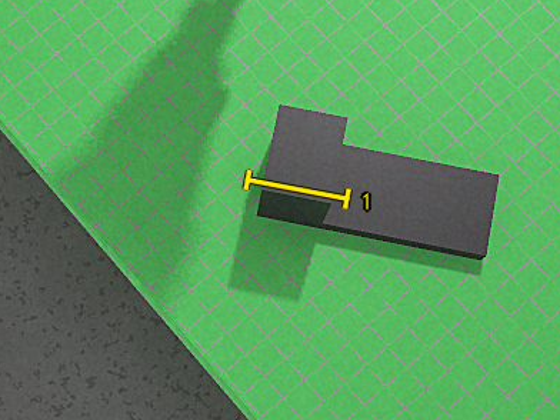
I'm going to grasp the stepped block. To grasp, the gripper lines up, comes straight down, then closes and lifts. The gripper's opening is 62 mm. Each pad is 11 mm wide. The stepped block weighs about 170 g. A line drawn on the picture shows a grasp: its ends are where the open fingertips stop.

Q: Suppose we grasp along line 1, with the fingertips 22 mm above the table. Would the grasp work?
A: Yes.
